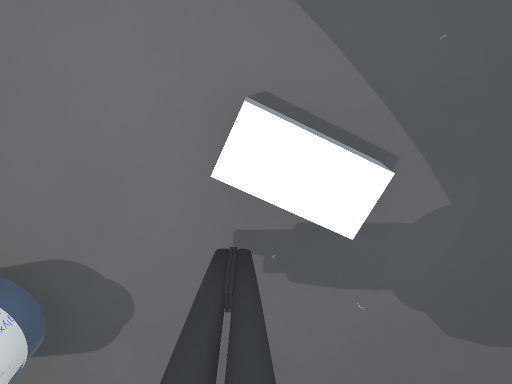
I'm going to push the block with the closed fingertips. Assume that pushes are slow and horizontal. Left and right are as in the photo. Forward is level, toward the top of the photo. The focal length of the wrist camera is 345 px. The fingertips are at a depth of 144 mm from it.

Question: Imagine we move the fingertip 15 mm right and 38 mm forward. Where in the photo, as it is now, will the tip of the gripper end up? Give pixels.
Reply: (270, 169)

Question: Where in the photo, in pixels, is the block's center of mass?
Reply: (299, 168)

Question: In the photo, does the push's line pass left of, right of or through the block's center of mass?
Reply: Left of it

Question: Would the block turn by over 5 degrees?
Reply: Yes
